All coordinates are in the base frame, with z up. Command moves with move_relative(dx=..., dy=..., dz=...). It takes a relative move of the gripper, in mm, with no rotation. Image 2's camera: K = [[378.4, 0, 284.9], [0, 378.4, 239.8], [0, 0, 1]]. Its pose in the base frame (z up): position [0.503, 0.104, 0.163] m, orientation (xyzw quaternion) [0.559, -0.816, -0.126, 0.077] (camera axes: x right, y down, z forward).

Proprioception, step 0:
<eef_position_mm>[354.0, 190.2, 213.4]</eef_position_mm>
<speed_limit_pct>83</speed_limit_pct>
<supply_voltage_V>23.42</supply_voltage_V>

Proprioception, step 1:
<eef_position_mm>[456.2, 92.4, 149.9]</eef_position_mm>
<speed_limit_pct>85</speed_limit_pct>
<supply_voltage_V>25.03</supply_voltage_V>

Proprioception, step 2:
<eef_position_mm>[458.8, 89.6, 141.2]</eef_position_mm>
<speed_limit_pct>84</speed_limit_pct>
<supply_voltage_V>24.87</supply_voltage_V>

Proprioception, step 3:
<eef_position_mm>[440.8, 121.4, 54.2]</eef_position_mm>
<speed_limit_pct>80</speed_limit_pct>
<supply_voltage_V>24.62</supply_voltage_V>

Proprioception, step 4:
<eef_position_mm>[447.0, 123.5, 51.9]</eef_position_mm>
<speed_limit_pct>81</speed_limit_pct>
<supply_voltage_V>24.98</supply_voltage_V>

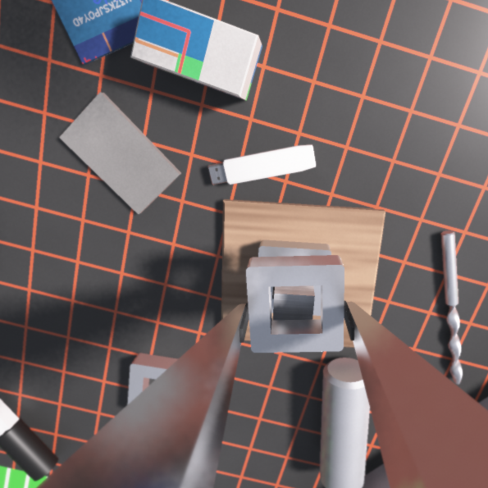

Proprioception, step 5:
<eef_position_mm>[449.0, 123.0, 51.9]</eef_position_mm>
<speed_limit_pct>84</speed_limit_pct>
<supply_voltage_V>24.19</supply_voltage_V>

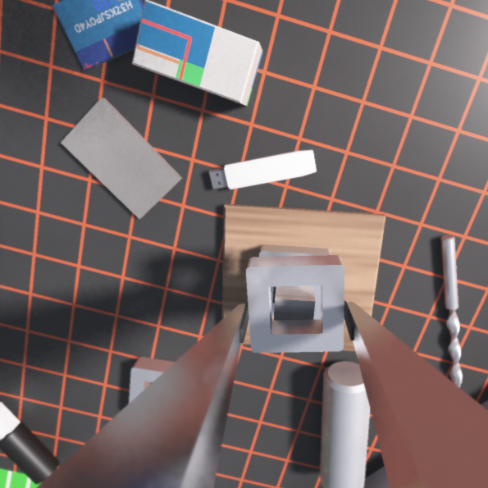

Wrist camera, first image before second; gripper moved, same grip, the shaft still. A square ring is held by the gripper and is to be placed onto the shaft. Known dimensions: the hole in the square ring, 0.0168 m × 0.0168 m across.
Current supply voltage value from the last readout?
24.19 V

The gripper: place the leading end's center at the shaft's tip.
move_relative(dx=-8.7, dy=4.1, dz=-3.3)

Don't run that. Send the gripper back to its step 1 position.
move_relative(dx=7.2, dy=-30.6, dz=98.0)

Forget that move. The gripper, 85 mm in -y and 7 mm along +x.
move_relative(dx=7.0, dy=-85.0, dz=0.0)
